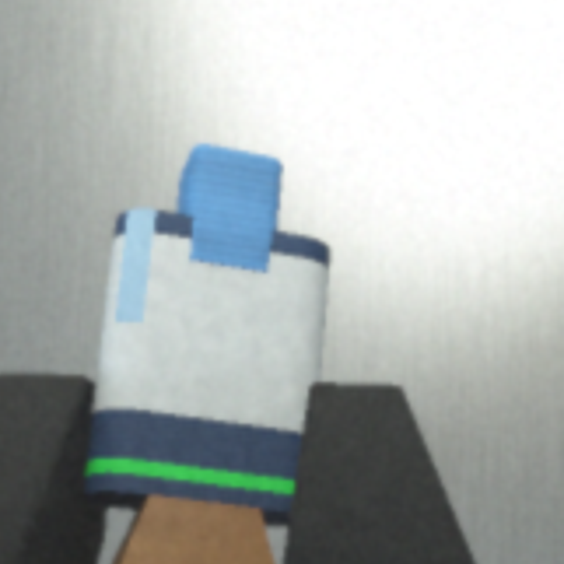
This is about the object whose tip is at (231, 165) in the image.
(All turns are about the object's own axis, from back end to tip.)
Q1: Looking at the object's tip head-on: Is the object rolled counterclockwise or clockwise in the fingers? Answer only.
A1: Counterclockwise

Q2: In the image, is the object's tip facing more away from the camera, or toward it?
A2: Away

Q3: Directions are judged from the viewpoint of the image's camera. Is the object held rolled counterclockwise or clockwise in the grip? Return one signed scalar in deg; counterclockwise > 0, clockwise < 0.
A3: -17

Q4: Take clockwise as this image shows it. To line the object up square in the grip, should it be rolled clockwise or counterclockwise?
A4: Counterclockwise
